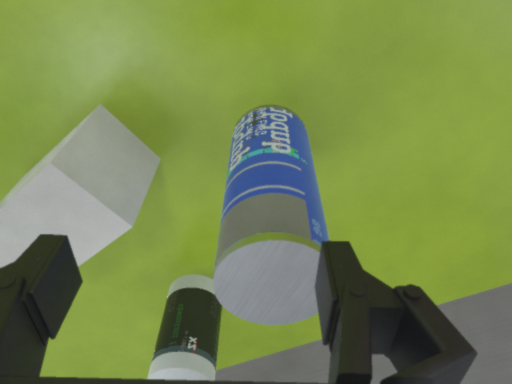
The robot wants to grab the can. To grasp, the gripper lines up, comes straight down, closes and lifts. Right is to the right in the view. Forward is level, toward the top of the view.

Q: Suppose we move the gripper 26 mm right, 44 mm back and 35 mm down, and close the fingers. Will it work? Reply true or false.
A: true
